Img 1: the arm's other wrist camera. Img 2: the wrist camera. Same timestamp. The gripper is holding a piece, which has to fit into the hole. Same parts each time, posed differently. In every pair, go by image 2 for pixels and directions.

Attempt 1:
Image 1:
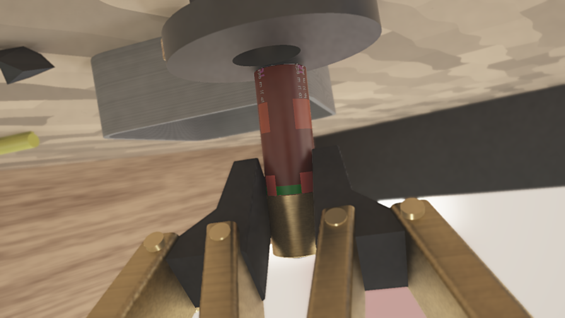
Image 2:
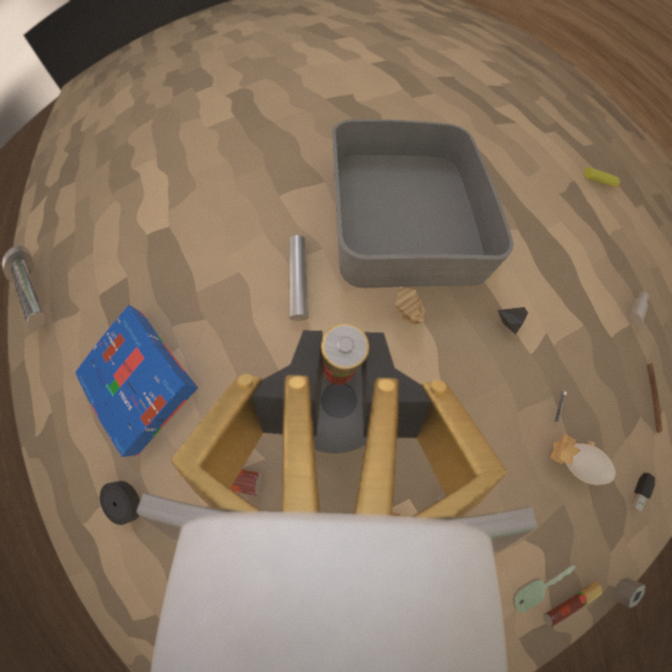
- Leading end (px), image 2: (338, 369)
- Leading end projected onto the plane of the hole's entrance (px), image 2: (338, 369)

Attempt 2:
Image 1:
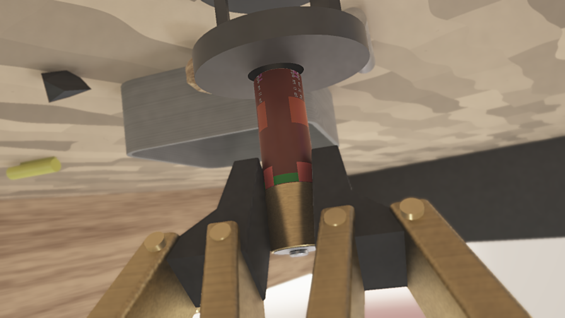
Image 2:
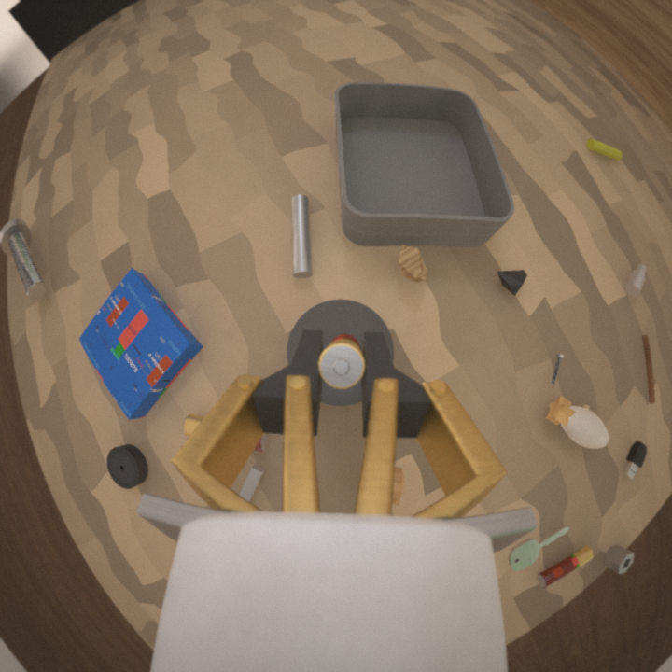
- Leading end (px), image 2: (344, 349)
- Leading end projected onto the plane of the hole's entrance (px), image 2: (344, 349)

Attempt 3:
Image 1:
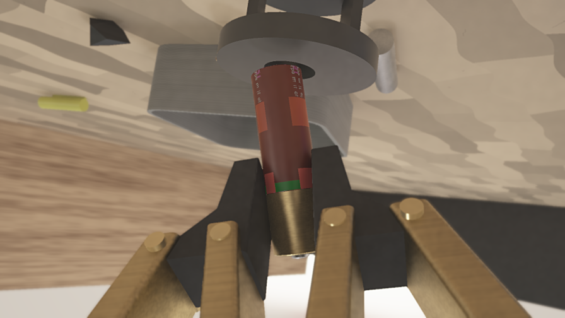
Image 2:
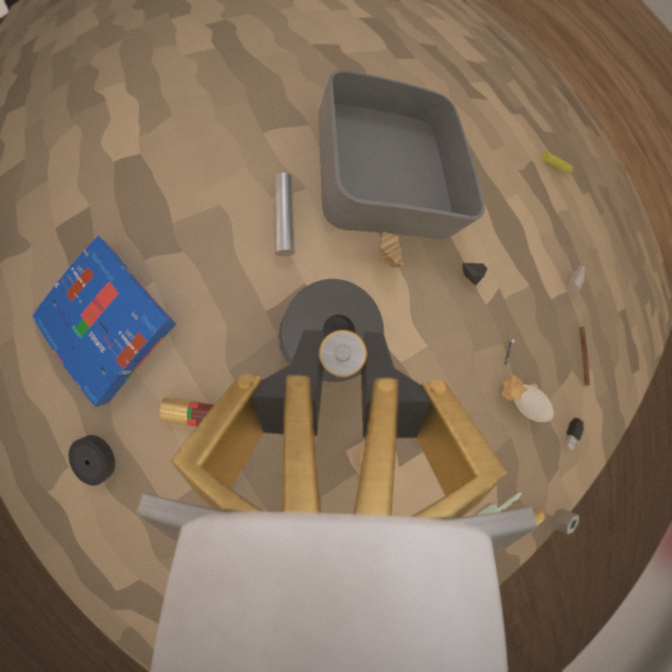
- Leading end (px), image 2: (342, 362)
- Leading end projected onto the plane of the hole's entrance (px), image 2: (339, 362)

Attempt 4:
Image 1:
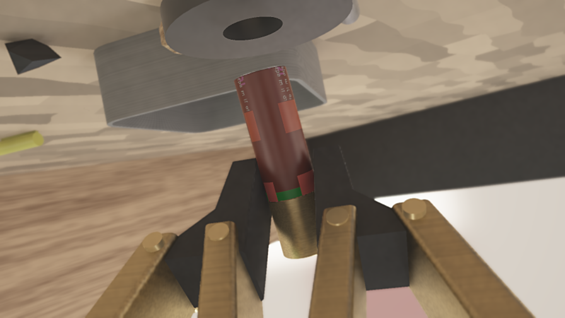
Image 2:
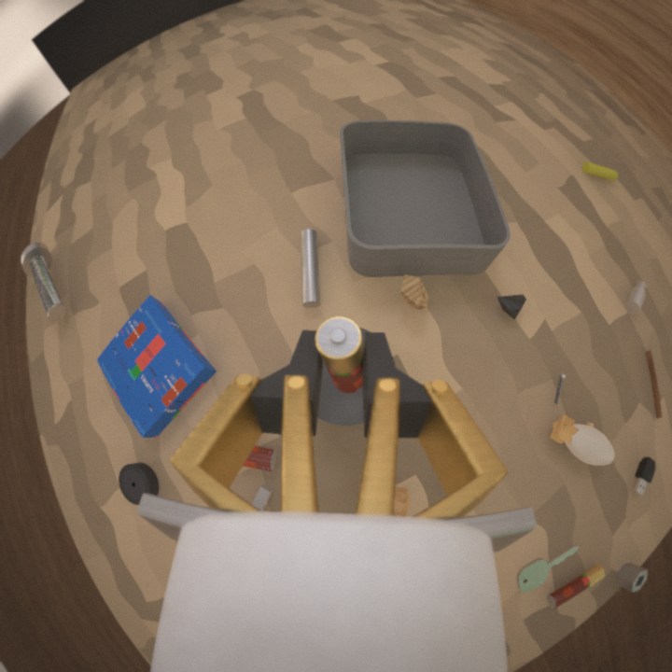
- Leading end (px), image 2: (349, 378)
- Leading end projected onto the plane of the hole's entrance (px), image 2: (349, 381)

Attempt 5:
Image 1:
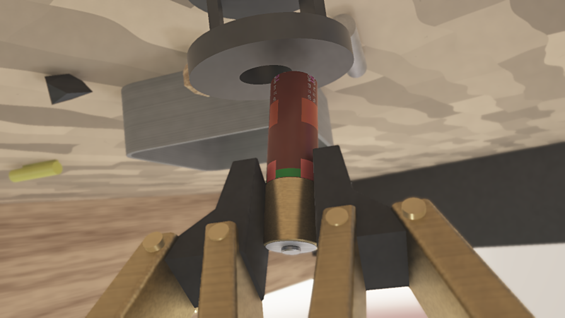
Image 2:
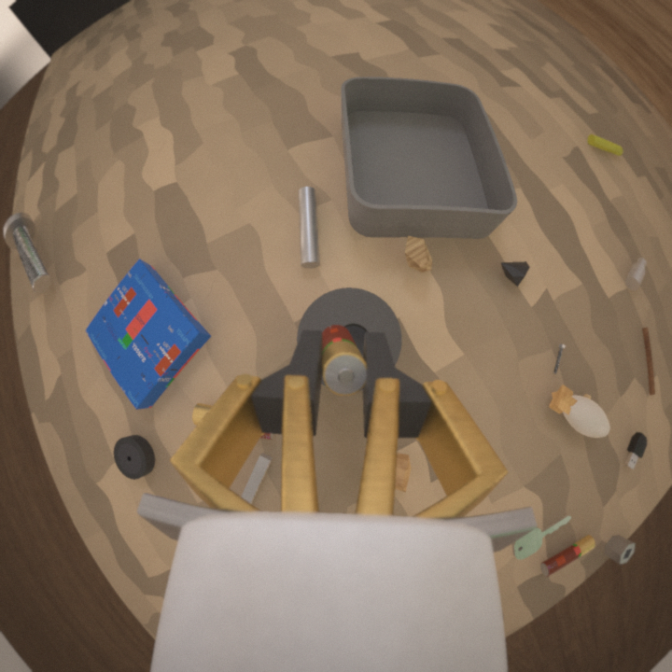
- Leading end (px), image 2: (335, 339)
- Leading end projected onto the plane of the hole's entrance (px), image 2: (336, 340)

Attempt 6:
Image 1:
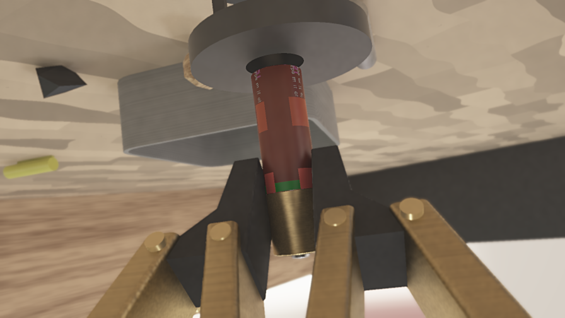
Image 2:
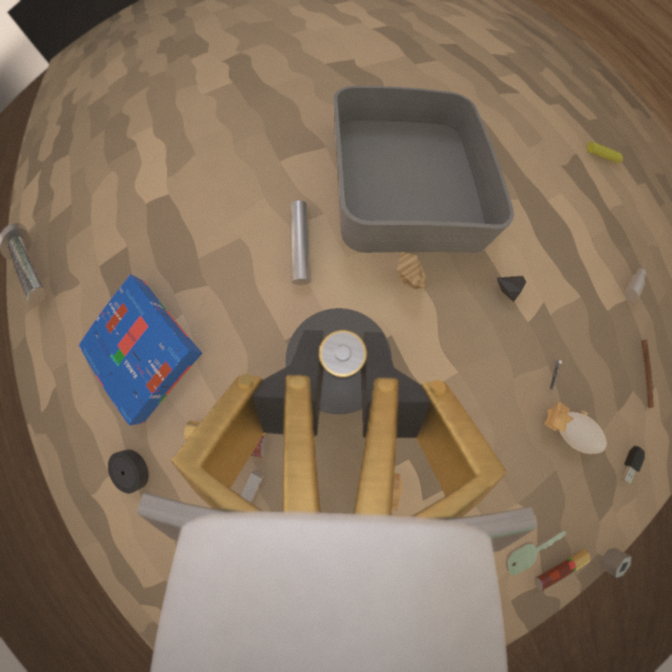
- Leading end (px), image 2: (342, 362)
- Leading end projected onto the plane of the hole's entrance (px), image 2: (342, 362)
